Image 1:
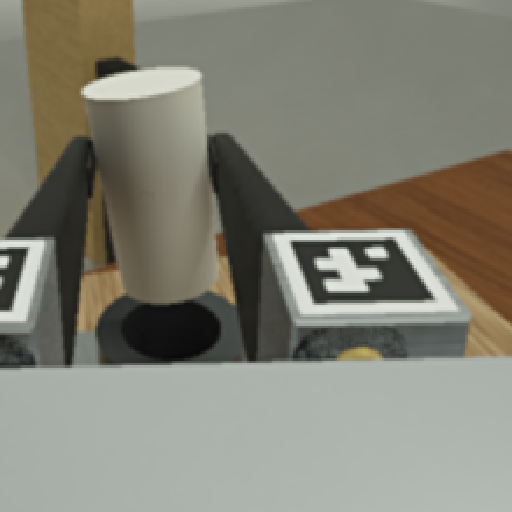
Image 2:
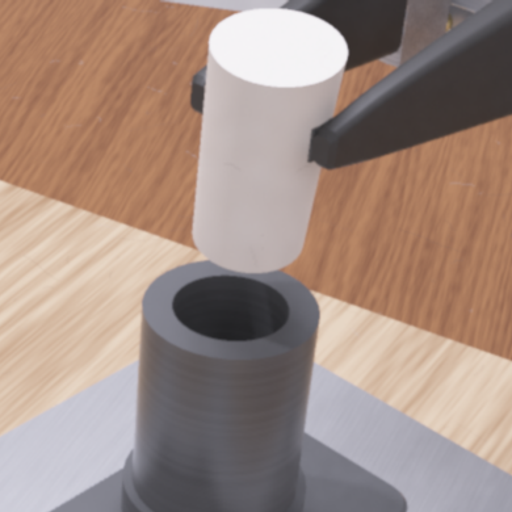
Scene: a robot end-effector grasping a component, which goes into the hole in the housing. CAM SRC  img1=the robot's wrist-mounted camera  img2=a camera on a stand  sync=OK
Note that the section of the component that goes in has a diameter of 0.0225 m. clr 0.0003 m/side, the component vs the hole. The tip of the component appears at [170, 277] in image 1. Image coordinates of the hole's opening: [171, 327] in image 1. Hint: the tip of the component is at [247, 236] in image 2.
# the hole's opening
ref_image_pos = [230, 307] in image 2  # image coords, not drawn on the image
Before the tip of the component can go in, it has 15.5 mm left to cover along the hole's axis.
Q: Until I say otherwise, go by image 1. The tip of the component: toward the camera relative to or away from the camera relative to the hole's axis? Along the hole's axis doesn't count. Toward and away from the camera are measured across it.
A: Toward
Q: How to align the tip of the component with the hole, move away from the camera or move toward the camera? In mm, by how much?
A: Away, 3 mm
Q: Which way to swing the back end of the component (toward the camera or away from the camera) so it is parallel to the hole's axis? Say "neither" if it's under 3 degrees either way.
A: Toward
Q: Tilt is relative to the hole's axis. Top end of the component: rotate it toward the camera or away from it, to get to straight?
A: Toward
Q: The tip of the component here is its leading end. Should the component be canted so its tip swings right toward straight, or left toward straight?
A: Left
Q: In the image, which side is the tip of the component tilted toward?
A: Right
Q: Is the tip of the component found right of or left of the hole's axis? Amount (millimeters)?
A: 0 mm
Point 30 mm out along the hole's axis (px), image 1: [170, 212]
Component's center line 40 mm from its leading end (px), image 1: [144, 101]
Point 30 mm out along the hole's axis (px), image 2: [243, 176]
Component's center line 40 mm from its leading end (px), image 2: [275, 65]
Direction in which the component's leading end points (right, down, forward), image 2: [0.02, 0.70, 0.71]
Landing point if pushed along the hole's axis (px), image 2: [241, 302]
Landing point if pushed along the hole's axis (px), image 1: [170, 335]
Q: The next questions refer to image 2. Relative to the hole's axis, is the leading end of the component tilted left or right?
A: Left
